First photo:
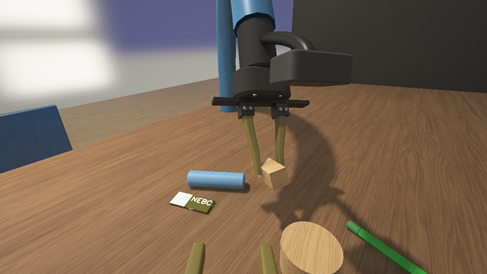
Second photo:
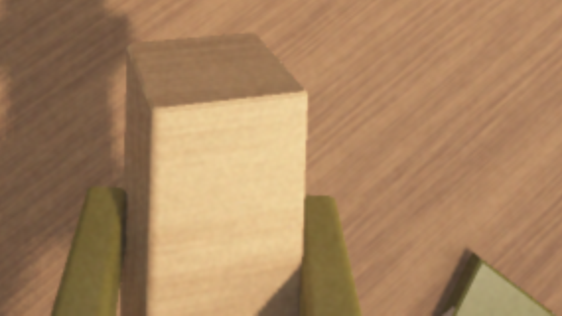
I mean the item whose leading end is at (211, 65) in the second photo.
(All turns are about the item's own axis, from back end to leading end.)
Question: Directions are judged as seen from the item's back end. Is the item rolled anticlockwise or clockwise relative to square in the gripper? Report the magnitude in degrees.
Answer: Clockwise, 17.1 degrees
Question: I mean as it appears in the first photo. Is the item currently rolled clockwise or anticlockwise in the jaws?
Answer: Anticlockwise
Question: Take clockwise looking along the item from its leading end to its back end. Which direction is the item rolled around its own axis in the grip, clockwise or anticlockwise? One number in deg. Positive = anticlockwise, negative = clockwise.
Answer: 17.1
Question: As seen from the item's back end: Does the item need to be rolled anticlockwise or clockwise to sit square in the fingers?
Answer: Anticlockwise
